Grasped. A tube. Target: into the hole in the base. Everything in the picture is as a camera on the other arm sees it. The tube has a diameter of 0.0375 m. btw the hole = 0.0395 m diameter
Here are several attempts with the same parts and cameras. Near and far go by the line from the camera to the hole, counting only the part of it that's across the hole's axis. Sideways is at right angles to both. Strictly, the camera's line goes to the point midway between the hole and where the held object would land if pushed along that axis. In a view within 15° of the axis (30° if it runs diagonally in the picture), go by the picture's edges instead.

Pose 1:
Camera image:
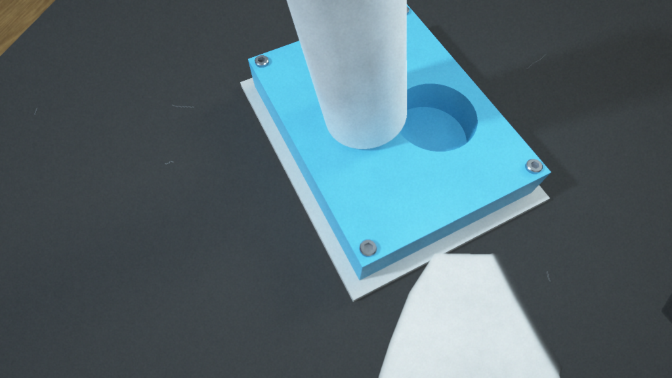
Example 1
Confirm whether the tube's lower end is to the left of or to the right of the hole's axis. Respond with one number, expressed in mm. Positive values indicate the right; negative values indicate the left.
-31
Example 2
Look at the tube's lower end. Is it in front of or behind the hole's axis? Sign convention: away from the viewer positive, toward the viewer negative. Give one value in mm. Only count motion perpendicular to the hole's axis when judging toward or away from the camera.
-10
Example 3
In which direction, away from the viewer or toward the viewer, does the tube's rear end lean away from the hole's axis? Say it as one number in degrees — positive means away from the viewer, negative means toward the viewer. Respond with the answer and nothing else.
-4
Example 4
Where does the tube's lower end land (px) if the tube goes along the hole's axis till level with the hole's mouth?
[365, 118]
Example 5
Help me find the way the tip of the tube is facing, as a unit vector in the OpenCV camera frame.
[0.16, 0.43, 0.89]

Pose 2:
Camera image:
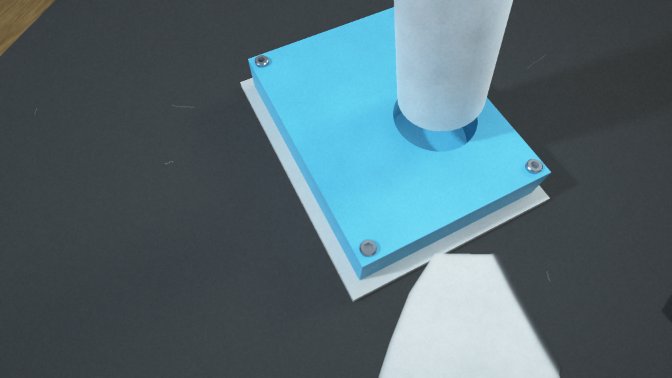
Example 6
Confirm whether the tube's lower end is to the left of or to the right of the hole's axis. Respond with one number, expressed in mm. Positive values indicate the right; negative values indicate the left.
-1
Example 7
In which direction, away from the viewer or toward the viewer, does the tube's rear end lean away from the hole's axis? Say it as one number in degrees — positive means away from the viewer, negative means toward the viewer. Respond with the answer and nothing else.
-5
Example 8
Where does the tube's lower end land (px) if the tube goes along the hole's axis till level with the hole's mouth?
[433, 115]
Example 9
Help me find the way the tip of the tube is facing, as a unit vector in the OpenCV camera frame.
[0.16, 0.43, 0.89]

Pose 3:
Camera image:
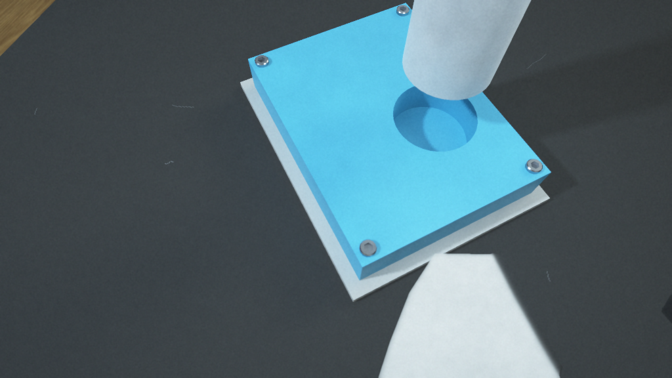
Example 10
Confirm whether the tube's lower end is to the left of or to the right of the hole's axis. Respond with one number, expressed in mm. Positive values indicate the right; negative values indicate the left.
-2
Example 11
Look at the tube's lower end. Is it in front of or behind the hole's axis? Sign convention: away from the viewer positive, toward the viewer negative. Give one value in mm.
5
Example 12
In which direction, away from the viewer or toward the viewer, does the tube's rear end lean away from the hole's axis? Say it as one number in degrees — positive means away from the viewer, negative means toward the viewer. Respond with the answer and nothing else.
0
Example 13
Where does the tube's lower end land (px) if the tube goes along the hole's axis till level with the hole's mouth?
[433, 106]
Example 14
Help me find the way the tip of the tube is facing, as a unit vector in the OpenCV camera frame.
[-0.01, 0.46, 0.89]
